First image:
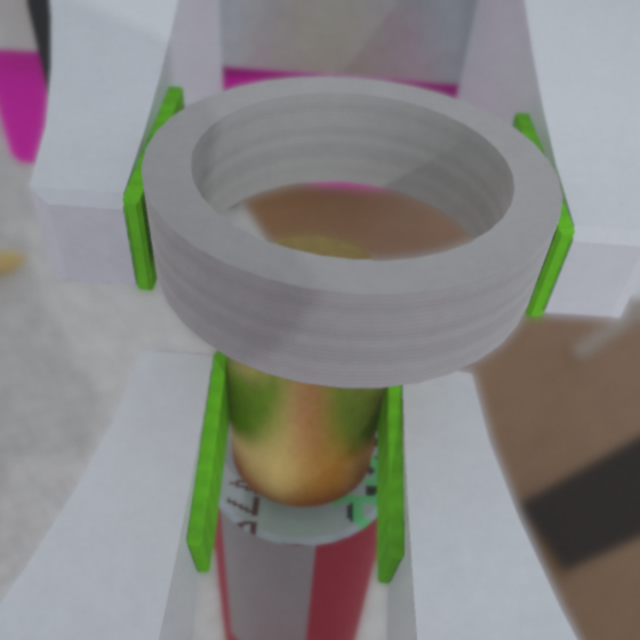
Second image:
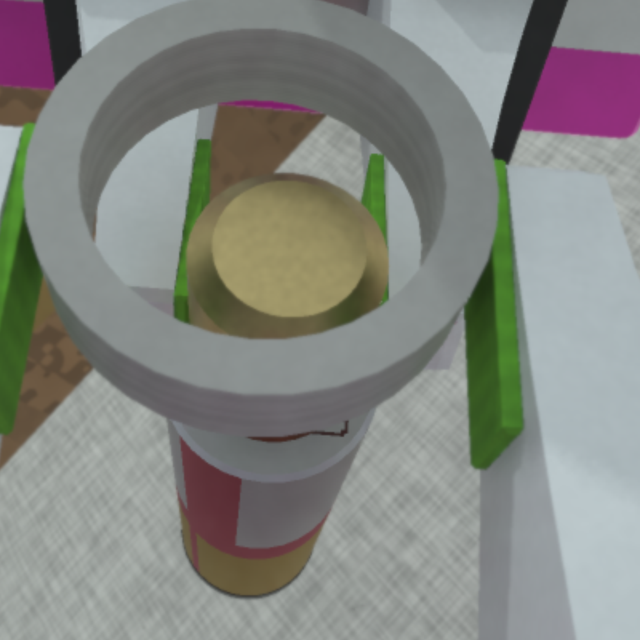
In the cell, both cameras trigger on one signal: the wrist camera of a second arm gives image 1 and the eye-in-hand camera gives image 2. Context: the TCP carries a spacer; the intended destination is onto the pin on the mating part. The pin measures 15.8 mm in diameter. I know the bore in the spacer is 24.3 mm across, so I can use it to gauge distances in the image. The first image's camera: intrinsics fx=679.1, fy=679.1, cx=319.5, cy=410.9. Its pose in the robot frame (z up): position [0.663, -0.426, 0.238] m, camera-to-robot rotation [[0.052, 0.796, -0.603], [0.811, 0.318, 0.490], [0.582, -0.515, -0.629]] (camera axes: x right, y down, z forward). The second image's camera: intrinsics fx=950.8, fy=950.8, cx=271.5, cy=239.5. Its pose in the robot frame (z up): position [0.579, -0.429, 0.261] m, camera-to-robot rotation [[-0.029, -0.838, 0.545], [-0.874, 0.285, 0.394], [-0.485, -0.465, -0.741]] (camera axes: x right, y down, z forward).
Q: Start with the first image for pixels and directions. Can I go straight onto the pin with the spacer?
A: Yes. It's lined up and straight, so guide it straight on.
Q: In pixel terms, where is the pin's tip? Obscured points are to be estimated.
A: (313, 273)
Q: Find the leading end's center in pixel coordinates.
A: (343, 257)
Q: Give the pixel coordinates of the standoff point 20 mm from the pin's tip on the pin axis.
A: (330, 22)
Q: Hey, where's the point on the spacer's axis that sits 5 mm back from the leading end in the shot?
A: (349, 204)
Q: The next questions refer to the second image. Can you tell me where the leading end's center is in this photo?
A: (258, 232)
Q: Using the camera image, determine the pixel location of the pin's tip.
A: (289, 246)
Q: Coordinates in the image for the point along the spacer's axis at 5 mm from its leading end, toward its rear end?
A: (261, 197)
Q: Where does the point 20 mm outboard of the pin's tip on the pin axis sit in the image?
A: (313, 80)
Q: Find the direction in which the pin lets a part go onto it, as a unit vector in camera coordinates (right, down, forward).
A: [-0.05, 0.48, 0.88]
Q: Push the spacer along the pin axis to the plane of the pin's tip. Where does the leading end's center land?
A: (257, 244)
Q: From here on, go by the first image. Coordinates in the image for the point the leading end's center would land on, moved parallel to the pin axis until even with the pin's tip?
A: (342, 275)
